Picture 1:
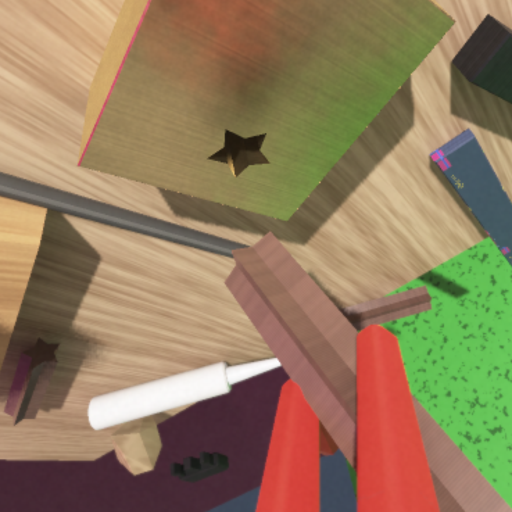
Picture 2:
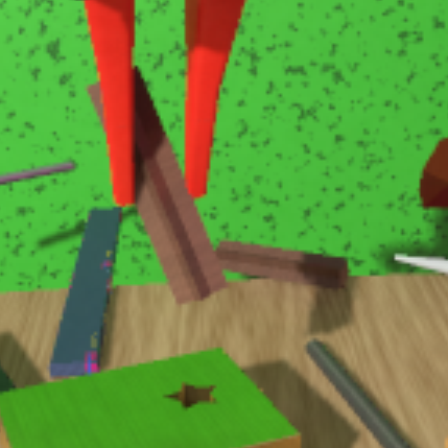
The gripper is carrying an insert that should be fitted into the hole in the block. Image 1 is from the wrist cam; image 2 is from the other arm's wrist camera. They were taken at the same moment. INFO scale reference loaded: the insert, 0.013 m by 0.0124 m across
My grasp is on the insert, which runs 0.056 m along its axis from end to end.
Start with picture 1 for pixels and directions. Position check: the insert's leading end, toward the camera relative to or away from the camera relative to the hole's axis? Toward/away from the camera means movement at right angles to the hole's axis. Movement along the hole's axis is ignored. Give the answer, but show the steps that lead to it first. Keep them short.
Picture 1: leading end at (253, 259), hole at (241, 153)
Picture 2: leading end at (203, 294), hole at (193, 395)
Let g be the gap along the axis, d the offset away from picture 1's camera, and s the offset to the right in picture 1
s ≈ -1.7 mm
In picture 1 it looks 20.1 mm out along the axis: 0.65 g + 0.76 d + 0.01 s = 20.1
In picture 2 it looks 23.9 mm out along the axis: 0.88 g + 0.39 d + 0.28 s = 23.9
Solving: g = 25.7 mm, d = 4.5 mm
Answer: away
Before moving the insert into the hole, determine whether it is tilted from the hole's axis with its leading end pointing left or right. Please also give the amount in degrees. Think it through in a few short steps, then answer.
Leading end at (253, 259)
30 mm back along its center line: (353, 385)
If it were straight, that would be at (285, 424)
The difference has a component of 74.6 px right
At about 6.78 px/mm, that's 74.6 / 6.78 = 11.0 mm
Its back end leans asin(11.0 / 30) = 22° that way, so its leading end points left
Answer: 22° left
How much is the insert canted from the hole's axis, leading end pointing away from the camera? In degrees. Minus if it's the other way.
3
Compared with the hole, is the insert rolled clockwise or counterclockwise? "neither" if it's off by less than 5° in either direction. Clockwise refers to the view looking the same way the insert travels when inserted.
counterclockwise
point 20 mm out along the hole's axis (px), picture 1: (255, 220)
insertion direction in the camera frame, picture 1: [-0.28, -0.72, 0.63]
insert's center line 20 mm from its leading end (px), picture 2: (171, 216)
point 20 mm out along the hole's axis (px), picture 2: (188, 321)
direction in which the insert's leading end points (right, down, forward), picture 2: [0.37, 0.88, 0.31]
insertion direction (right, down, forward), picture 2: [0.04, 0.87, 0.49]
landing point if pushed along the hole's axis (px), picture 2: (208, 389)
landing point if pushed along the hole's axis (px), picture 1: (236, 169)
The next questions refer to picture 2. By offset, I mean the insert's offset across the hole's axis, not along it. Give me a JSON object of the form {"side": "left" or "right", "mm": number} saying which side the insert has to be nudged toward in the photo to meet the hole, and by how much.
{"side": "left", "mm": 3.9}
